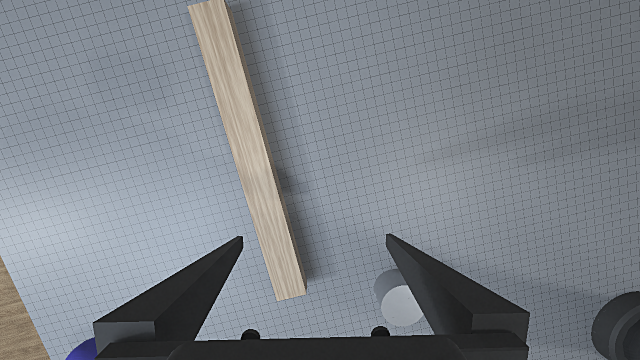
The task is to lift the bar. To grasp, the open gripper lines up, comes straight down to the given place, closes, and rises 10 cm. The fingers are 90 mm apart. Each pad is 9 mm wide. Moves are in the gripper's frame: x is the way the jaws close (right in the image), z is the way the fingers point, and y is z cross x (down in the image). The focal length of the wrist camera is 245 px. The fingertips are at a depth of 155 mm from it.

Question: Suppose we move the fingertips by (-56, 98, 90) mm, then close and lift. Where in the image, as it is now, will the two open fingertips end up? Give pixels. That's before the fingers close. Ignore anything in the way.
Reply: (218, 296) and (304, 294)

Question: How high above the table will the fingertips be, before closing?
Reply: 7 mm

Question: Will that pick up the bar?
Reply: No.

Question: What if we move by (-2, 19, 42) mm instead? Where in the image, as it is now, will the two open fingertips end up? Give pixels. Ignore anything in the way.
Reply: (256, 243) and (367, 241)

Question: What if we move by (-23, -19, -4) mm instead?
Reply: (201, 215) and (351, 213)

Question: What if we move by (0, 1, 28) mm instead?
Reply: (254, 228) and (374, 226)

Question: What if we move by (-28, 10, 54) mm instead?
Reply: (228, 227) and (334, 226)
